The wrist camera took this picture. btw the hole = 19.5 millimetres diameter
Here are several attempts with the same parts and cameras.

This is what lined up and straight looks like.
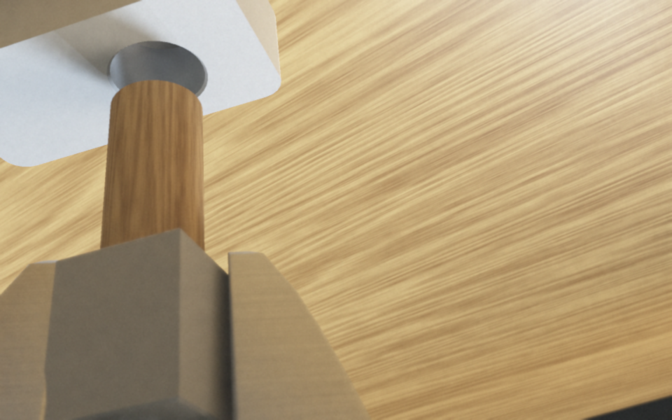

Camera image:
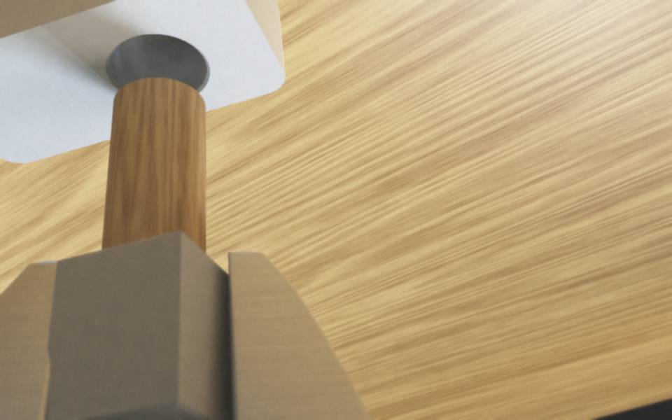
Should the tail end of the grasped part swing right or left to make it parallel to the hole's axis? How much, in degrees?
Right, 1°

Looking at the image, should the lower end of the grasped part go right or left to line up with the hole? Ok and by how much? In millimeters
Left, 0.5 mm

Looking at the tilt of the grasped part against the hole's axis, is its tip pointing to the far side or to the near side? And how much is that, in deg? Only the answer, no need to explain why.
Near side, 2°

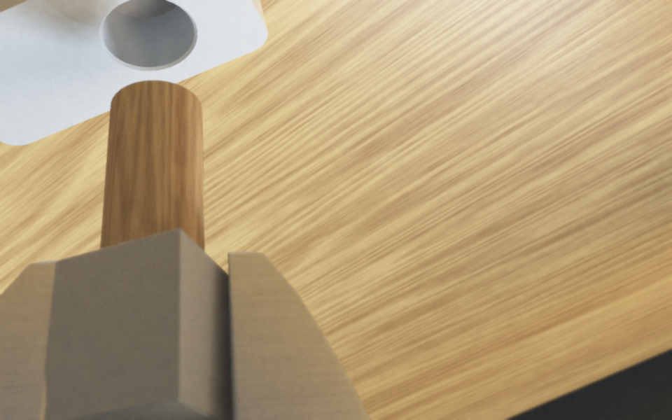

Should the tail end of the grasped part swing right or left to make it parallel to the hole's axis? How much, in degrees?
Right, 6°

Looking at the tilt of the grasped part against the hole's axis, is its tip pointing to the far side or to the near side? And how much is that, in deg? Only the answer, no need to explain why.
Near side, 3°

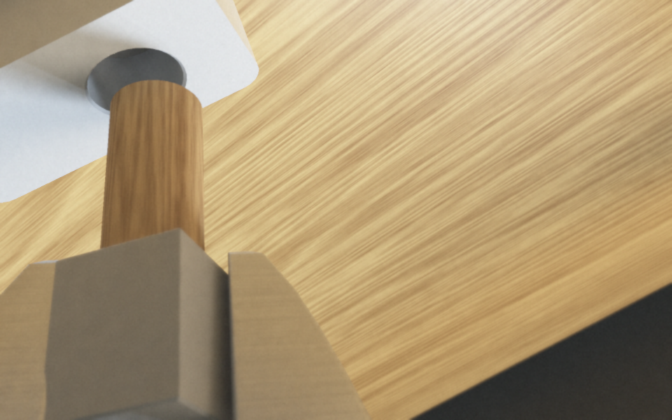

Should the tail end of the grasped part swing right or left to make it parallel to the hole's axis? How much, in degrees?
Right, 13°

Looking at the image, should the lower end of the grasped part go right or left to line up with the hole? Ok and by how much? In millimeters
Left, 2.5 mm

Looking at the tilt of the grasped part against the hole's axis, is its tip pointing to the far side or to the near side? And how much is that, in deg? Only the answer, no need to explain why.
Far side, 1°

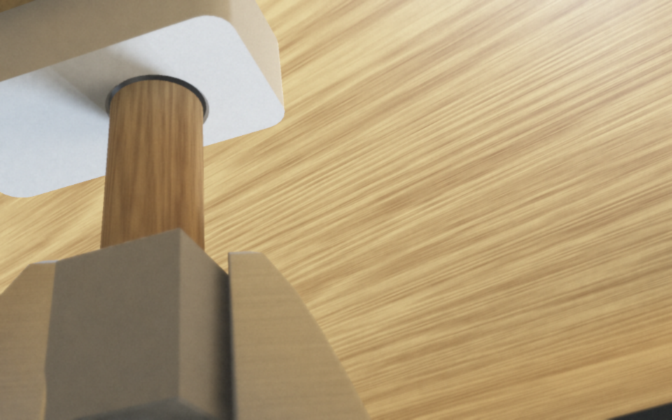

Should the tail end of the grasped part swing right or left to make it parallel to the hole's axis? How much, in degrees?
0°

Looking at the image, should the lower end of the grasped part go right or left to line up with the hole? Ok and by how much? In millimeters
Right, 0.2 mm

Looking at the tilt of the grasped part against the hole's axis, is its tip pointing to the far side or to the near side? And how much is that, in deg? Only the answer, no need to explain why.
0°

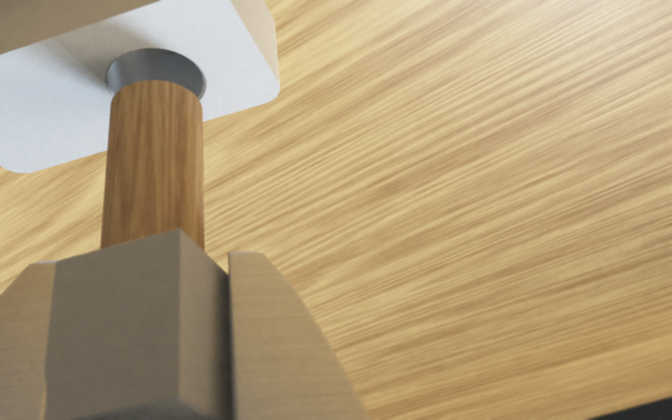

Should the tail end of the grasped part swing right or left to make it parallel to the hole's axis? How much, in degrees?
0°

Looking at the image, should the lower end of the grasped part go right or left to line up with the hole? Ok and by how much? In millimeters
Left, 0.3 mm

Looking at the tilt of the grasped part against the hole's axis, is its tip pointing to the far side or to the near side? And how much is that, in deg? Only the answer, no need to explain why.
0°

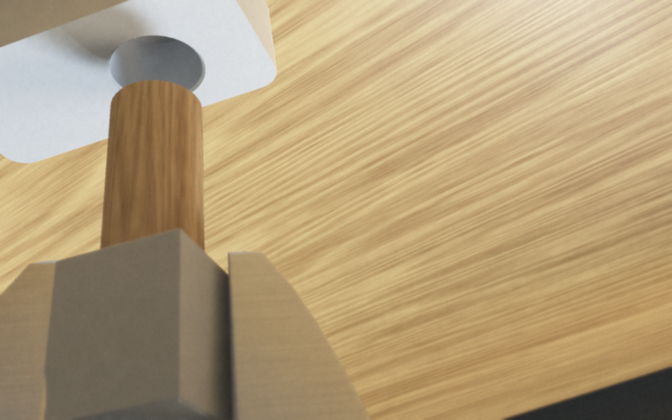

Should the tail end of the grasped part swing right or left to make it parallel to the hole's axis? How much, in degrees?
Right, 2°

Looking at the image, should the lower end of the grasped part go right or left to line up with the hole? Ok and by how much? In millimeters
Right, 0.1 mm

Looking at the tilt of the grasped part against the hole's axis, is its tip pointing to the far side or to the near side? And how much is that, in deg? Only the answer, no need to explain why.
0°

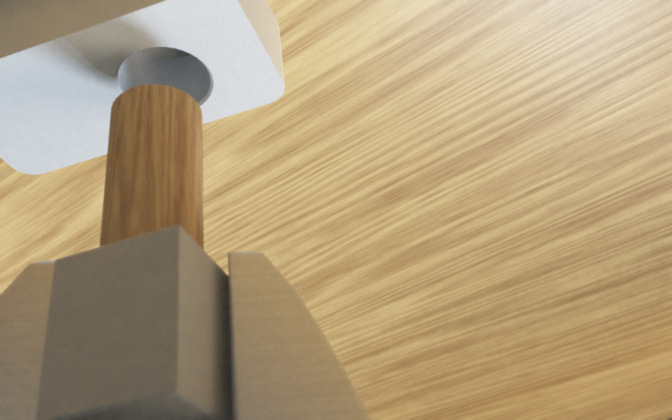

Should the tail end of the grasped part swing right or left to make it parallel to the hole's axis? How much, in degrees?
0°

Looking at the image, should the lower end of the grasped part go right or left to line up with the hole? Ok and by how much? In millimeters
Right, 1.3 mm

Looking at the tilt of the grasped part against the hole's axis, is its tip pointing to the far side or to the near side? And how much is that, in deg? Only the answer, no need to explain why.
0°
